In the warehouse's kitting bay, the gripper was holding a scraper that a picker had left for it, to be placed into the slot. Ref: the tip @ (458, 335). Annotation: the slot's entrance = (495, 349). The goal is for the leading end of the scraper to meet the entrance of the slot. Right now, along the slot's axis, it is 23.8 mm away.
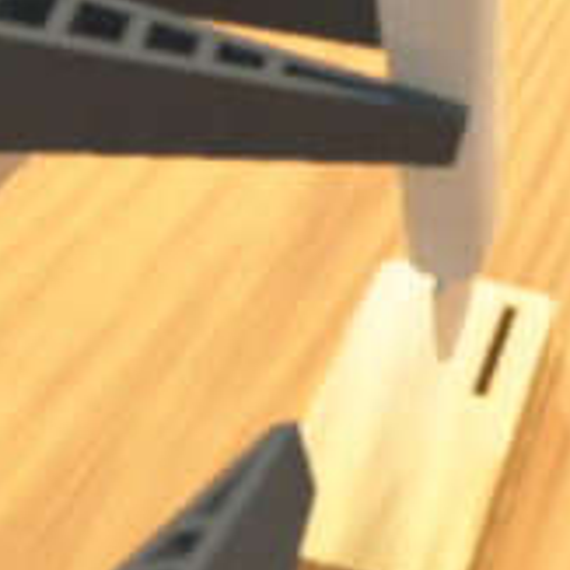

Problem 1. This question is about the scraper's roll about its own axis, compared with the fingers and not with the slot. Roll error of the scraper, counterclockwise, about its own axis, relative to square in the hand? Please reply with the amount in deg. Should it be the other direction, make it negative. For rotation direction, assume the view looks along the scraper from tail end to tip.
-13
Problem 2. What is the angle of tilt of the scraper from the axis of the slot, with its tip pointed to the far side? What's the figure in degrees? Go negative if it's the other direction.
0
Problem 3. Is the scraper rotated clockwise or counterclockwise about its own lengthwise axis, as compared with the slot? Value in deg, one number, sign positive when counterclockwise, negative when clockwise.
2
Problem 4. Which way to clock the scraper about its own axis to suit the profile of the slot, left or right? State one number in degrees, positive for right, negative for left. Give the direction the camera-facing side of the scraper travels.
-2
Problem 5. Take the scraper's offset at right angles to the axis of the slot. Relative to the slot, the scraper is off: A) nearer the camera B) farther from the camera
A
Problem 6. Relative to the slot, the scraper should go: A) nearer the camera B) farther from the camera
B
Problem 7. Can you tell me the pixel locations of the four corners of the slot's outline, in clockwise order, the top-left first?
(504, 304), (518, 308), (485, 397), (471, 393)
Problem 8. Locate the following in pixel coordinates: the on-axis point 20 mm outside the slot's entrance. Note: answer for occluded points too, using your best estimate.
(495, 299)
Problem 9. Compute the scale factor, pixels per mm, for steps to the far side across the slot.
3.3
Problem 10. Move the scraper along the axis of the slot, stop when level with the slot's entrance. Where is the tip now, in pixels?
(461, 393)
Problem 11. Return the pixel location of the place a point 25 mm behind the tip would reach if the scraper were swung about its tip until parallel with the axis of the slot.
(455, 262)
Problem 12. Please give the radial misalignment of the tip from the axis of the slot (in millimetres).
15.3
